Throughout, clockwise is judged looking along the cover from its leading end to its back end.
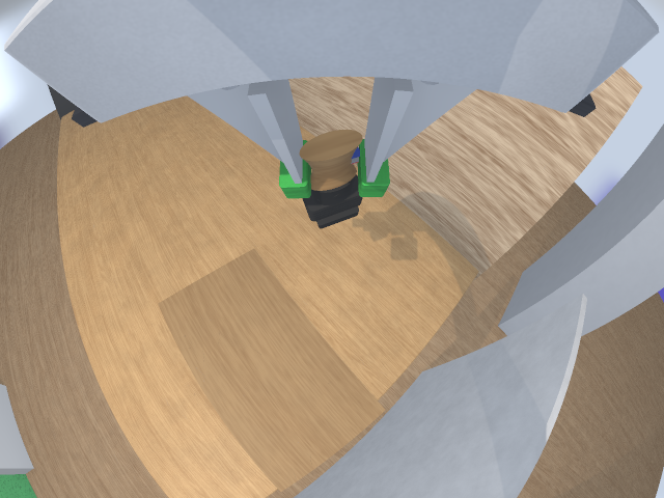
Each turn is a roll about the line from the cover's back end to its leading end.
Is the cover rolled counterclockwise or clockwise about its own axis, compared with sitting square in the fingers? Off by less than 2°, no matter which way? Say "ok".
clockwise
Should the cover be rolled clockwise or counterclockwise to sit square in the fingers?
counterclockwise
